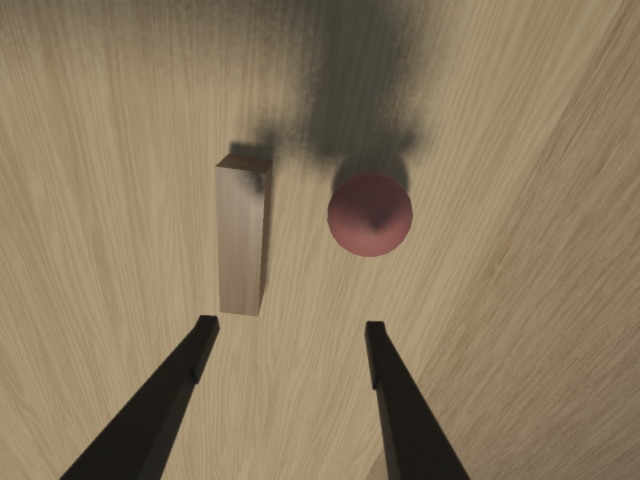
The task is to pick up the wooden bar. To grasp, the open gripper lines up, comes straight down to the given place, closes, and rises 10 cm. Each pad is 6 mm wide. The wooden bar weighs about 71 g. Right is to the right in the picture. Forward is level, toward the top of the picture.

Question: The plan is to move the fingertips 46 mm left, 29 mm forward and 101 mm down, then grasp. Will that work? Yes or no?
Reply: Yes

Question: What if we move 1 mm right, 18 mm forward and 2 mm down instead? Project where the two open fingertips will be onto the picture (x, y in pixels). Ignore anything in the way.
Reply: (214, 287) and (369, 292)

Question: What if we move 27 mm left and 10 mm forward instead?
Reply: (152, 305) and (303, 310)

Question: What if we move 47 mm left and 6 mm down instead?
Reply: (120, 311) and (260, 315)

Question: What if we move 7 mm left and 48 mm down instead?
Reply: (232, 260) and (343, 264)
